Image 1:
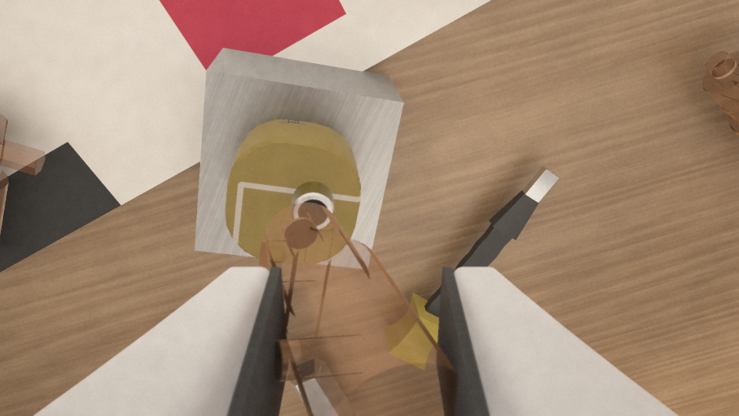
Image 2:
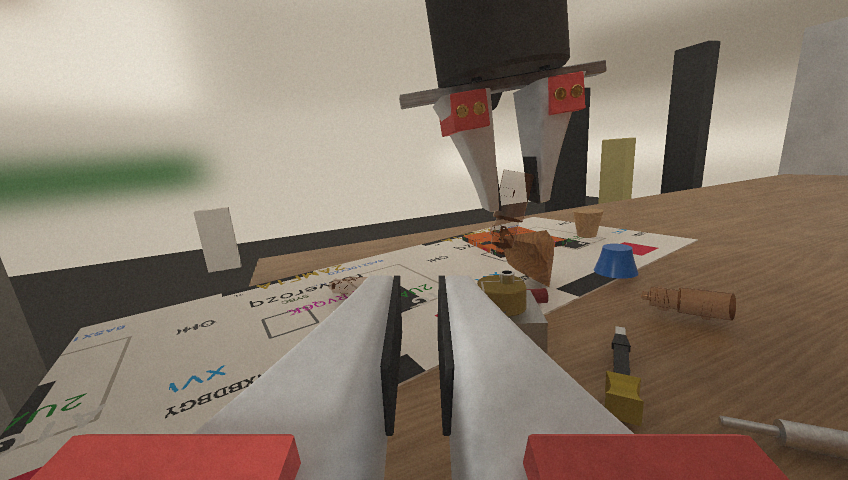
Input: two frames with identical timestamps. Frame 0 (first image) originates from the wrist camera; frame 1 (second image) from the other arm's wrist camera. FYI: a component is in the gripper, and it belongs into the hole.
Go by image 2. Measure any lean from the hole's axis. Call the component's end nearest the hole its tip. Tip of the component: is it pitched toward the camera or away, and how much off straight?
Toward, 4°

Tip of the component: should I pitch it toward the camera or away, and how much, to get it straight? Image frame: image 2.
Away, 4°

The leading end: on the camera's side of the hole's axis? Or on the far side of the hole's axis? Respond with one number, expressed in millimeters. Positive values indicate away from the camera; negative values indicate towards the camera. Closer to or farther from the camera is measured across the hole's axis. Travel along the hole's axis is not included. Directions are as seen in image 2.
2.5

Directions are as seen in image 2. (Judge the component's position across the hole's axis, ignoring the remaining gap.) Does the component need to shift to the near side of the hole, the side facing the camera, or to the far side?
near

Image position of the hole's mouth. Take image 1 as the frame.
(313, 213)

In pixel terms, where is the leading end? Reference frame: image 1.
(296, 223)

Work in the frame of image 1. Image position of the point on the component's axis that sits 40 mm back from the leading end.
(372, 377)

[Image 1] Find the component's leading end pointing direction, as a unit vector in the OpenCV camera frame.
[-0.34, -0.43, 0.84]

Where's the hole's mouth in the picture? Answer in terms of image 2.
(507, 272)

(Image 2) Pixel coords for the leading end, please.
(499, 252)

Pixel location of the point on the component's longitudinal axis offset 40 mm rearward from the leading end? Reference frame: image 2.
(515, 185)

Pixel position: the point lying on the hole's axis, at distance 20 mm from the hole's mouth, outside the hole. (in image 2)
(506, 239)

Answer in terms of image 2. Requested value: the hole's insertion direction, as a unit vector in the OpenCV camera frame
[0.08, 0.97, 0.25]

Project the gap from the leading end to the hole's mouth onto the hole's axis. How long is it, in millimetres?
11.2 mm

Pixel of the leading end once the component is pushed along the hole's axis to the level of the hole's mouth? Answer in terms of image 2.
(500, 270)

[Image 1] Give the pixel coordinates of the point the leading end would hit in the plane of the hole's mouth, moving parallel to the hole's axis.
(297, 197)

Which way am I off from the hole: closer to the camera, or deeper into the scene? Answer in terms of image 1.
Closer to the camera.

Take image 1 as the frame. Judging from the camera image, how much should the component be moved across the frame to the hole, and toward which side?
3.2 mm toward the right

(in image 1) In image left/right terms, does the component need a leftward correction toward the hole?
No
